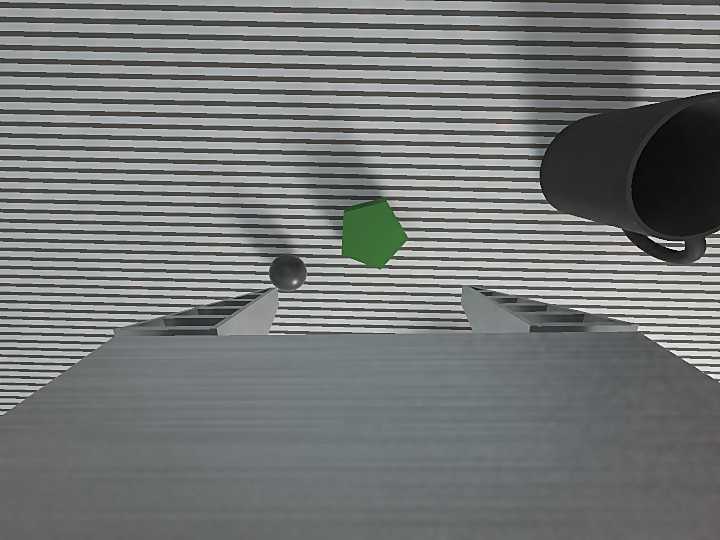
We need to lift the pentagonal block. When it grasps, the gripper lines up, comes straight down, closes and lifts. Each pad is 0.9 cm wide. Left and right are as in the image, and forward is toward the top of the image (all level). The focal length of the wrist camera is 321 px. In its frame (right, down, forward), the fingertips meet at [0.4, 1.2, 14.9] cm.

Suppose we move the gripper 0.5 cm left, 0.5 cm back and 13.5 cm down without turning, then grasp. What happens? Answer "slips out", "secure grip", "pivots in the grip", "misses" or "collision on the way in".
secure grip

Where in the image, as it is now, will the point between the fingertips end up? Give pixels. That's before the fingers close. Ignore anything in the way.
[361, 237]

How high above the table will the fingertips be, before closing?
1.6 cm
